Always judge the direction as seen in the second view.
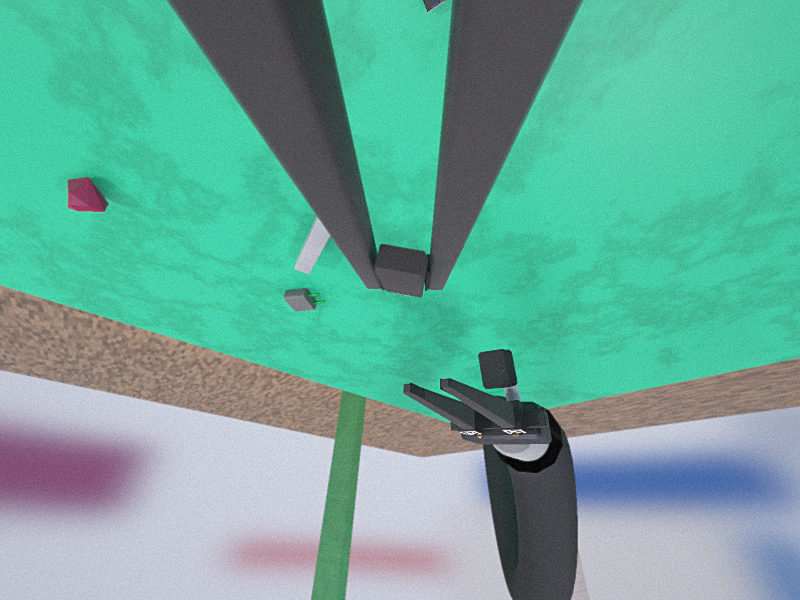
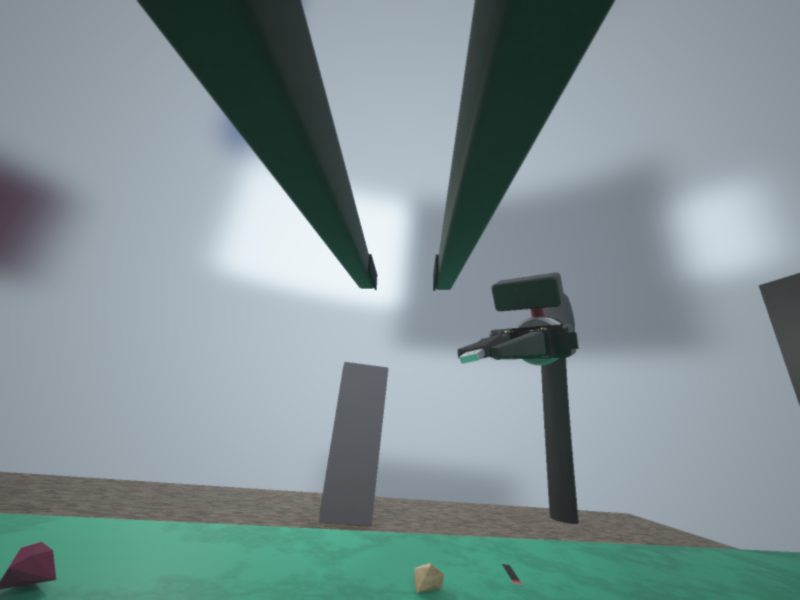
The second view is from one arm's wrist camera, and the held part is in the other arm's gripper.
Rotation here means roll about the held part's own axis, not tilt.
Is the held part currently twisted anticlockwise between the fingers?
yes
